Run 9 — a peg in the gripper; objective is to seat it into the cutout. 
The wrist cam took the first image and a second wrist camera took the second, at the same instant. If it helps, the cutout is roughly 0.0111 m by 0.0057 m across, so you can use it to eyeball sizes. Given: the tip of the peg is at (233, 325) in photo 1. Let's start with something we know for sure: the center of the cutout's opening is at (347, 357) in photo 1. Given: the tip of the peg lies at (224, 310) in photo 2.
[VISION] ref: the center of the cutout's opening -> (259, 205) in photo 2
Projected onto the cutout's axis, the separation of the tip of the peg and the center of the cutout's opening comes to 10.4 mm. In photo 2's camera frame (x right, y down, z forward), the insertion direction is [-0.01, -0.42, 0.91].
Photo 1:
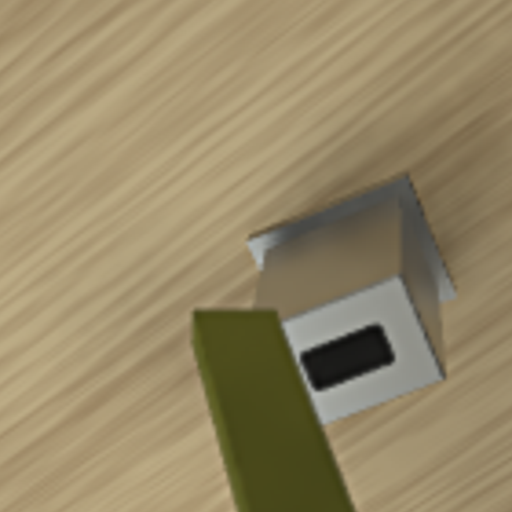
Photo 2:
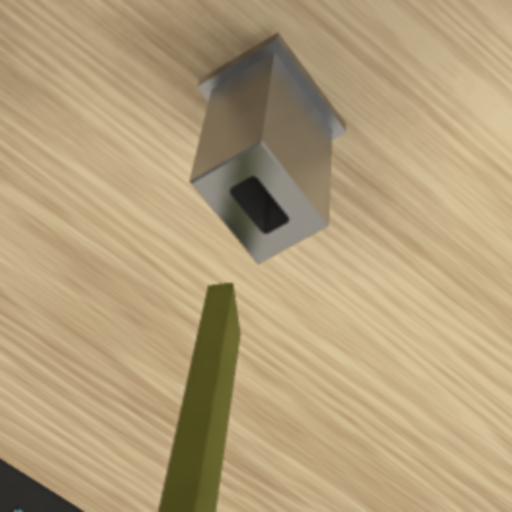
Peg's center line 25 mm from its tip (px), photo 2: (211, 383)
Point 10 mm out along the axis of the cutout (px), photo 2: (255, 239)
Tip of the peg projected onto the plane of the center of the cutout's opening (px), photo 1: (241, 295)
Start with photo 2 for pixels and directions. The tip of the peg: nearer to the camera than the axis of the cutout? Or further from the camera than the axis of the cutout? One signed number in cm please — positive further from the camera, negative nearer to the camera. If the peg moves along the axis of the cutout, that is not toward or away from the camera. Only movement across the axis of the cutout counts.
1.46
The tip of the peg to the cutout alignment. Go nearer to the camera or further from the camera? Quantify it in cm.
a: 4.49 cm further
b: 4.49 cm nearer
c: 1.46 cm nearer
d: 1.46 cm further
c
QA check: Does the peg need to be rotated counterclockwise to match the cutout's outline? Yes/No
Yes
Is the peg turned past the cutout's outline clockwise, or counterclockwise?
clockwise
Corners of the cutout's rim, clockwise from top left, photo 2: (226, 189), (254, 174), (291, 220), (264, 235)
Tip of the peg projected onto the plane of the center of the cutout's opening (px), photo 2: (230, 272)
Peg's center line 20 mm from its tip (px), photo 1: (259, 404)
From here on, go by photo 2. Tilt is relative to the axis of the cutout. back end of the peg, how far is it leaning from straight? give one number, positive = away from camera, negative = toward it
-13°
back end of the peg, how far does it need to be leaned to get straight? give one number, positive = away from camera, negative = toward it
+13°
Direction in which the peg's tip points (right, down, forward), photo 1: [-0.20, -0.50, 0.84]
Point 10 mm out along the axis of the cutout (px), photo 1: (345, 389)
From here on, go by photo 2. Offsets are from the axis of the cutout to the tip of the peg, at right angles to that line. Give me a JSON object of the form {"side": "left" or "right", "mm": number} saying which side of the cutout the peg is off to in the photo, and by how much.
{"side": "left", "mm": 3.3}
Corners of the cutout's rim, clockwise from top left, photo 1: (296, 353), (380, 320), (398, 361), (314, 394)
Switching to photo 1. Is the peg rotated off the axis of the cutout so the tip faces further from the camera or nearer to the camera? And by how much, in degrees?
2° nearer
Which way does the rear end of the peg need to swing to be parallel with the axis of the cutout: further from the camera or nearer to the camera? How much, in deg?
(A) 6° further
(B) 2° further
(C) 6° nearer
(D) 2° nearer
D
